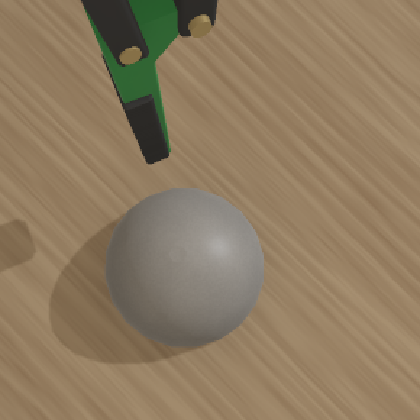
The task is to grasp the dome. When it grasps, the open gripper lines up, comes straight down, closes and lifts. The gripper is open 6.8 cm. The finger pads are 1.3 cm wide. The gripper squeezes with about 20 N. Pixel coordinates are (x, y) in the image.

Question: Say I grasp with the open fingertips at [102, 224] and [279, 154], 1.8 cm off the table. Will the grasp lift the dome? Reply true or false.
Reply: false
